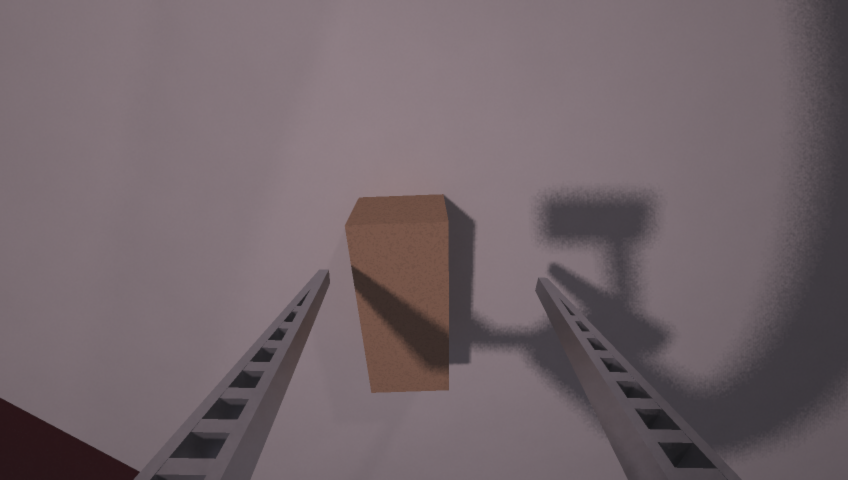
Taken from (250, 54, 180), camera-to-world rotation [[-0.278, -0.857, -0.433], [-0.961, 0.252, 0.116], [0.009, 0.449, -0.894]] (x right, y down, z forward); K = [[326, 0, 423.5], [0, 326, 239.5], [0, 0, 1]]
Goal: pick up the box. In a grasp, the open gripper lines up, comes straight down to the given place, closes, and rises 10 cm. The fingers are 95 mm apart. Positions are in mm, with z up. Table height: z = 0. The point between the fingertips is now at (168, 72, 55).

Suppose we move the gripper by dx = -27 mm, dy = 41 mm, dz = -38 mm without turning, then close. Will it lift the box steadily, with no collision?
Yes

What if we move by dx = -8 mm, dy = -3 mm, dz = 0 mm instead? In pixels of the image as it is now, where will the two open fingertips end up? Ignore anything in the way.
(342, 289) and (544, 296)

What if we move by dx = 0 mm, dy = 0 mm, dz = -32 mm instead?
(344, 244) and (518, 251)
